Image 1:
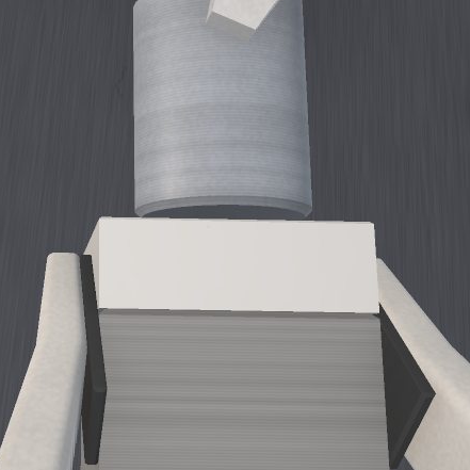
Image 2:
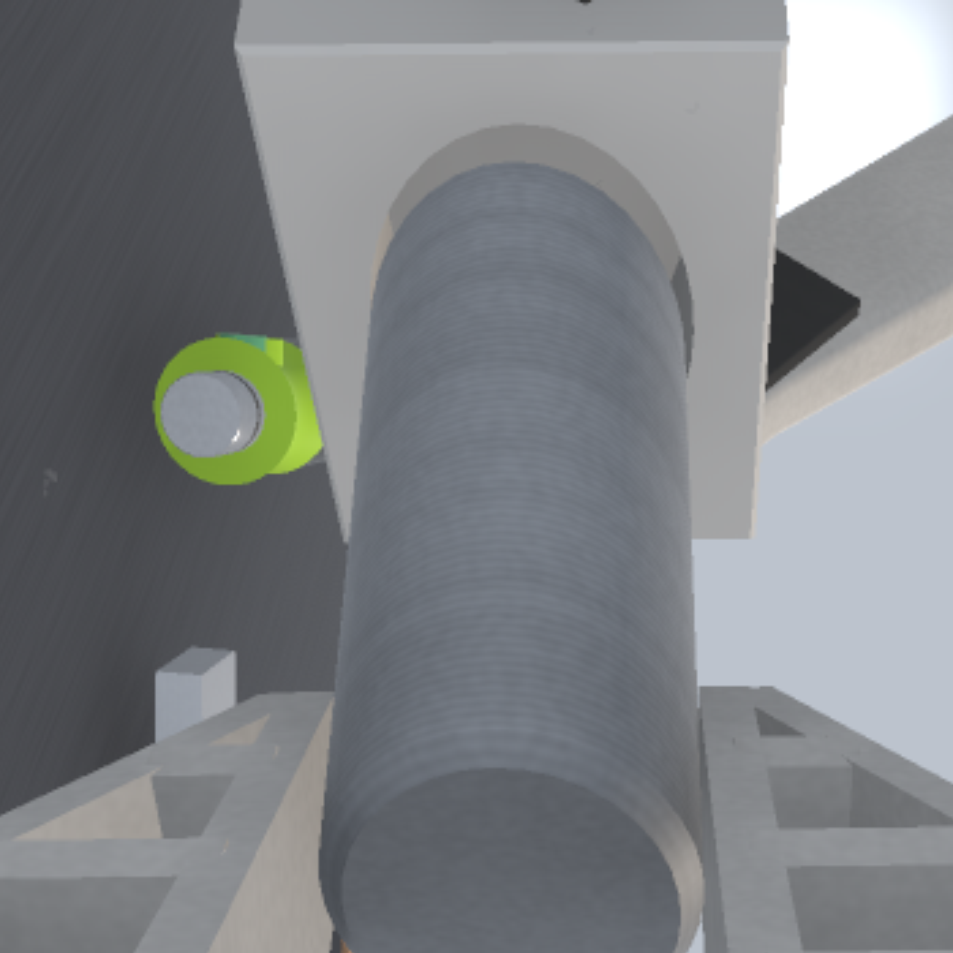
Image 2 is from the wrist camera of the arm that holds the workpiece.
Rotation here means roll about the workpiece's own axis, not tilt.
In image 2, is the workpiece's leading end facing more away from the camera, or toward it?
away
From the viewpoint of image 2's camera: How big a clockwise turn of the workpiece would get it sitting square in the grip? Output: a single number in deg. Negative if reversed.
0
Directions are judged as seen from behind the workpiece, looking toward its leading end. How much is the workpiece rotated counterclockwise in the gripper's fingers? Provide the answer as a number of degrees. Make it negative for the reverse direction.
0
